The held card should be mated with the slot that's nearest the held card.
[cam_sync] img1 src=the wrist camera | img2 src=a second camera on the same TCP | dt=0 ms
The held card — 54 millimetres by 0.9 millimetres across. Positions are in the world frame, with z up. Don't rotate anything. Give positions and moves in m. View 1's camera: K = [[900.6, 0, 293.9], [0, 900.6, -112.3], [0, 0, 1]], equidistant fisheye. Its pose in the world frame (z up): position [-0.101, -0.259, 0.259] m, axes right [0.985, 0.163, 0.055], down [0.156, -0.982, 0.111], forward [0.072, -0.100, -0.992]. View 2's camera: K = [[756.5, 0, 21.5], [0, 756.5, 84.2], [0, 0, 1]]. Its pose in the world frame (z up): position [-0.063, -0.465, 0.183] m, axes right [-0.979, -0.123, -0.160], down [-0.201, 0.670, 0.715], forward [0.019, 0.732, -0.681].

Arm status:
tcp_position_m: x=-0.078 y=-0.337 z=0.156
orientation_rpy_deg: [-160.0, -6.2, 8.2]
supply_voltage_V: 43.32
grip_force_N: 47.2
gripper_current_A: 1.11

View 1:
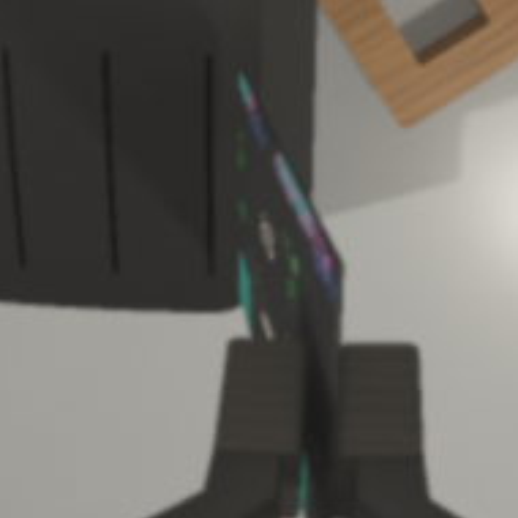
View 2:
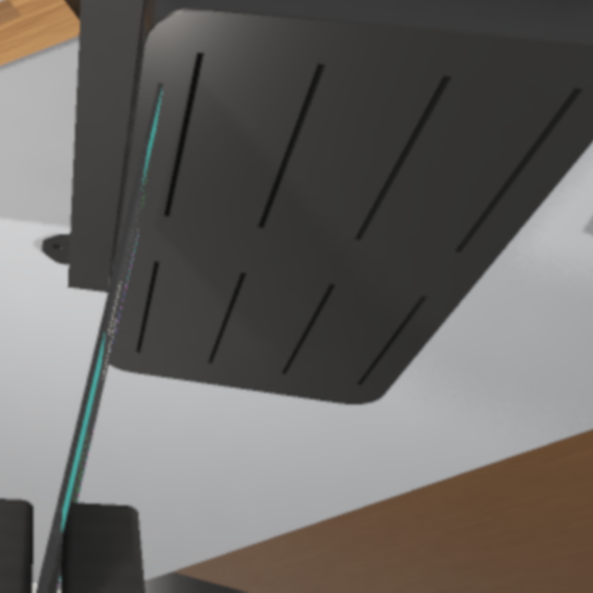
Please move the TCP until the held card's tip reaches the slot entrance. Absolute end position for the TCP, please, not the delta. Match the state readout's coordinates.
x=-0.085 y=-0.337 z=0.148
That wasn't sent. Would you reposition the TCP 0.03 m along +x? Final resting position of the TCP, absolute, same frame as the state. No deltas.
x=-0.048 y=-0.337 z=0.156
